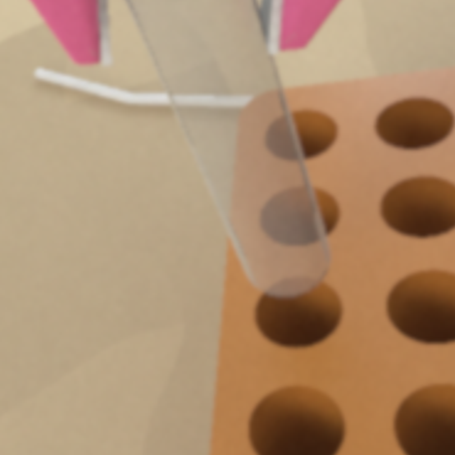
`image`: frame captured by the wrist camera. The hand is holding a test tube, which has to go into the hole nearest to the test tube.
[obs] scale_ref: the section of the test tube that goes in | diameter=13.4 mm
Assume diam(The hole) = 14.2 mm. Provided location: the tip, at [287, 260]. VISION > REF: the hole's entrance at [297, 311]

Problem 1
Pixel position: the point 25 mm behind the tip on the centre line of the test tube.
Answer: [254, 170]

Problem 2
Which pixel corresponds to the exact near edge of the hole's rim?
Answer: [307, 347]

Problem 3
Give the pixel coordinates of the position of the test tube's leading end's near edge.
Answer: [297, 294]

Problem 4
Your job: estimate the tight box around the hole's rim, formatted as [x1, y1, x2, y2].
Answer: [254, 276, 342, 348]

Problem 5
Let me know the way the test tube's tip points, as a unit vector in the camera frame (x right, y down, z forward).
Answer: [0.35, 0.59, 0.73]

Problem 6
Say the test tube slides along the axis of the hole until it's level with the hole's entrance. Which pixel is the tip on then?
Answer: [300, 306]

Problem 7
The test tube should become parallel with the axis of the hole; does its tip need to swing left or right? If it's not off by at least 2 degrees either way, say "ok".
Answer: left

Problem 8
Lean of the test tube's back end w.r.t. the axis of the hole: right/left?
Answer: left

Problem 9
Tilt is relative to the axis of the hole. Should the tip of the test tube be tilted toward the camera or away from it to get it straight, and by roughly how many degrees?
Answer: Toward the camera, 9°
